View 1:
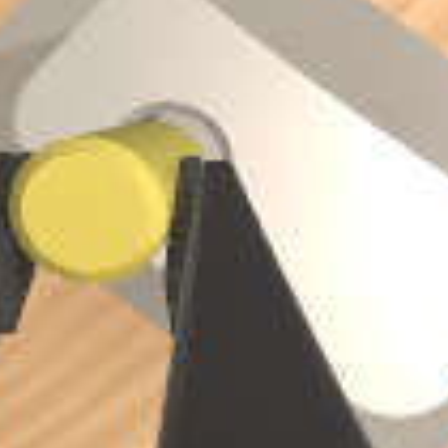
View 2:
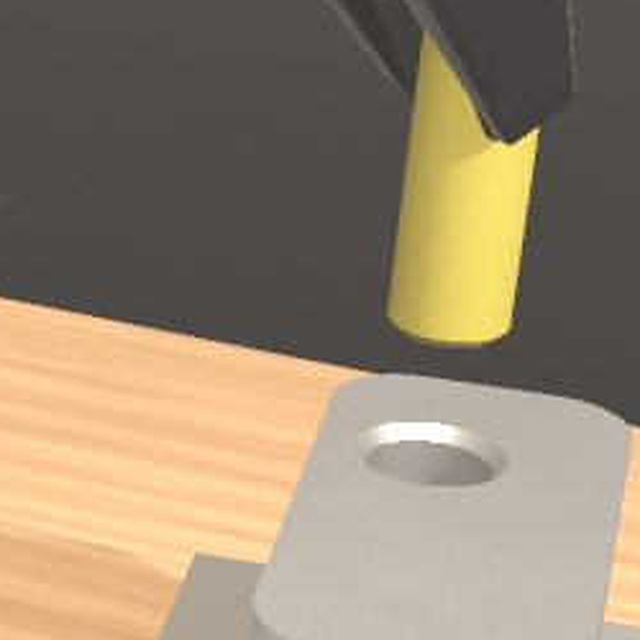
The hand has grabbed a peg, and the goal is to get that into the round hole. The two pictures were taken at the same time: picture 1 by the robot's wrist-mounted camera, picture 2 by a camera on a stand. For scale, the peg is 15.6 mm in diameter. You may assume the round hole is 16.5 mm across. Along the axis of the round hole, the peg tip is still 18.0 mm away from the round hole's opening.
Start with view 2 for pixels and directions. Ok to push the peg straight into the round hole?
Yes. It's lined up and straight, so slide it straight in.
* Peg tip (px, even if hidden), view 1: (153, 171)
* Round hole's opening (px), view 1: (168, 161)
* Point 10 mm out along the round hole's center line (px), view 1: (160, 166)
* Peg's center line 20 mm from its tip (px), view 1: (131, 184)
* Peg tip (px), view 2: (447, 329)
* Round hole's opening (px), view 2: (430, 453)
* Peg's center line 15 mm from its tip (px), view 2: (461, 222)
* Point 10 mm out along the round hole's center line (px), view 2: (439, 385)
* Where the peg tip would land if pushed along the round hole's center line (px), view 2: (430, 454)
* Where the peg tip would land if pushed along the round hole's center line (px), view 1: (169, 162)
